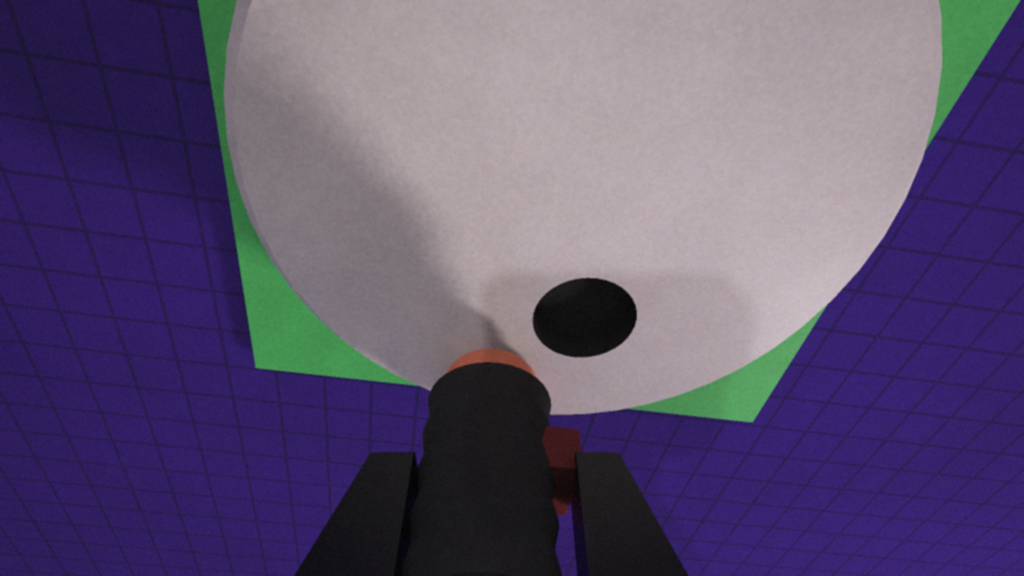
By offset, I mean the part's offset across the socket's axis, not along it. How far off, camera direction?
13.1 mm too far from the camera.
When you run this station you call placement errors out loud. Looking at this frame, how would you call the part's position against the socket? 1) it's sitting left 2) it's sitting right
1
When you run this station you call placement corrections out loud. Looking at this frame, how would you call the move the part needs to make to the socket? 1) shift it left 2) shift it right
2
